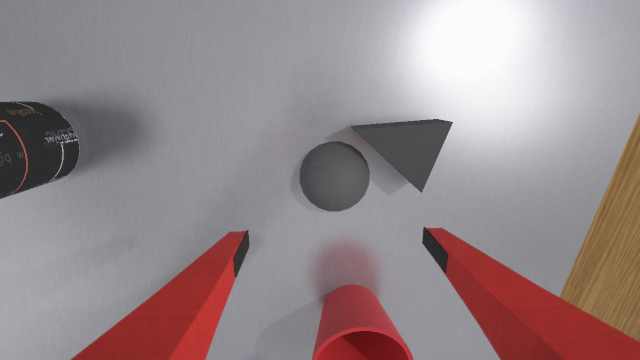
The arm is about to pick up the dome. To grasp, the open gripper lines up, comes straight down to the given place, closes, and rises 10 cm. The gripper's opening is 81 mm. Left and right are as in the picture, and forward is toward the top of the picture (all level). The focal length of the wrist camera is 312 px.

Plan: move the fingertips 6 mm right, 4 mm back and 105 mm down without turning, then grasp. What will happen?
It slips out as the fingers close.

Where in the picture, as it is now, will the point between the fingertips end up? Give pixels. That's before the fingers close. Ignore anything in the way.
[333, 183]
